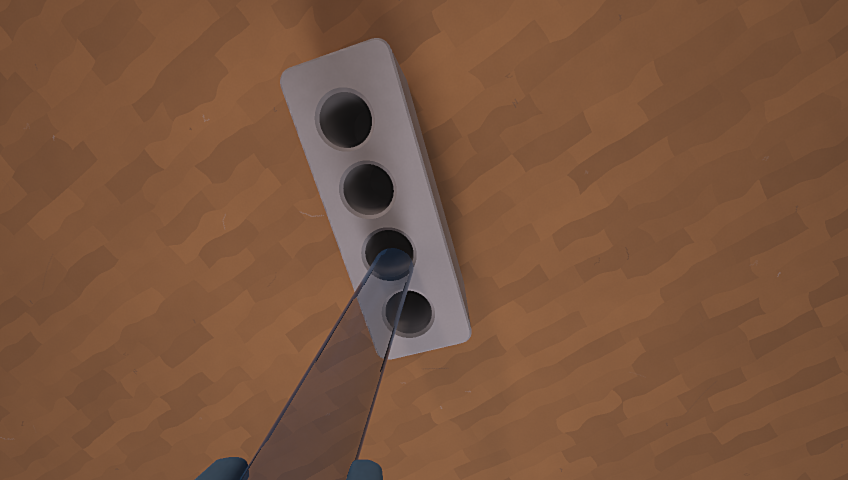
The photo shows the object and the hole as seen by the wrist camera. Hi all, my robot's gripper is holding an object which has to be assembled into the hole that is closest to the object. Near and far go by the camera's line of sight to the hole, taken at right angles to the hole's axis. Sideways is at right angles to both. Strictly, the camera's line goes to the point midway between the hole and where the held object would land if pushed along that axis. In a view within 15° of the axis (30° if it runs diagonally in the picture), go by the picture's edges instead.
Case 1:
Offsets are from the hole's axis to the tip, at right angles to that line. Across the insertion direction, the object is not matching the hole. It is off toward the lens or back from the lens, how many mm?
Back from the lens, 3 mm.
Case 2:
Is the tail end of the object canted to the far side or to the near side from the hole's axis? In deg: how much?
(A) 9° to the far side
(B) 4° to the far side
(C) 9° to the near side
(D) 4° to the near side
B
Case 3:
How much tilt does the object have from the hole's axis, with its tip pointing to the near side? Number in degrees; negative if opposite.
+4
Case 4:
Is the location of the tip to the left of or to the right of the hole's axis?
right
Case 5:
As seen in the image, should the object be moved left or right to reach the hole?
Left
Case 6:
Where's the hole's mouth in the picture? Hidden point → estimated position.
(388, 254)
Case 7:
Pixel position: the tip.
(394, 266)
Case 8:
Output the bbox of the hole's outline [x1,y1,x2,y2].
[364, 230, 413, 277]
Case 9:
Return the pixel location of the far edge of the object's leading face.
(386, 280)
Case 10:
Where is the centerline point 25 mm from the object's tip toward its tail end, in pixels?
(380, 296)
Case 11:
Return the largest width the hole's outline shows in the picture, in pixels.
49 px
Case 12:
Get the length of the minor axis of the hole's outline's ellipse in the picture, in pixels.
47 px
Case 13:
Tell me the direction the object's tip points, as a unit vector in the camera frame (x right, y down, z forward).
[0.08, -0.30, 0.95]
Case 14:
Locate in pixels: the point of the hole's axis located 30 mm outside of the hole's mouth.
(373, 283)
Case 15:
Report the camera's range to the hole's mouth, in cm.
13.1 cm
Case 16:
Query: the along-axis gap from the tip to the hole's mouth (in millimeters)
1 mm
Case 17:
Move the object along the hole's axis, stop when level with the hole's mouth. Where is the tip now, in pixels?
(394, 265)
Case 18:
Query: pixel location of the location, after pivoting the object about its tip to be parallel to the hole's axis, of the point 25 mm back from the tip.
(382, 291)
